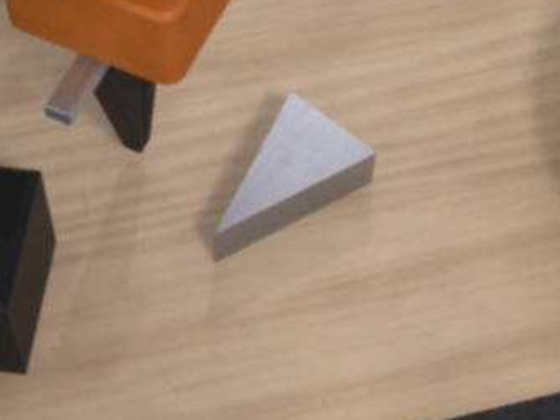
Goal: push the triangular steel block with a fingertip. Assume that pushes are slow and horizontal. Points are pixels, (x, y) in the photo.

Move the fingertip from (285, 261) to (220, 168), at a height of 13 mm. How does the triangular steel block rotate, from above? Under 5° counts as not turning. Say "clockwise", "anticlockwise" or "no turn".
clockwise
